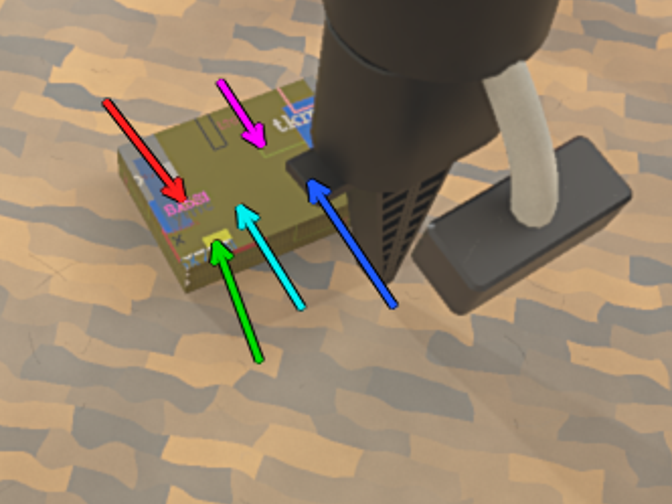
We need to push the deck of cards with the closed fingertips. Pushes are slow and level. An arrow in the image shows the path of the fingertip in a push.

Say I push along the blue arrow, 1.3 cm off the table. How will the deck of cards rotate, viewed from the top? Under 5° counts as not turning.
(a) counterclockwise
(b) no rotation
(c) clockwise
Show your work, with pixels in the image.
The push goes from (393, 305) to (311, 182).
In the image, it goes mostly up.
The center of mass is at (252, 179).
The push's line passes right of the center of mass.
Pushing up, right of the center of mass, turns it counterclockwise.
Answer: a
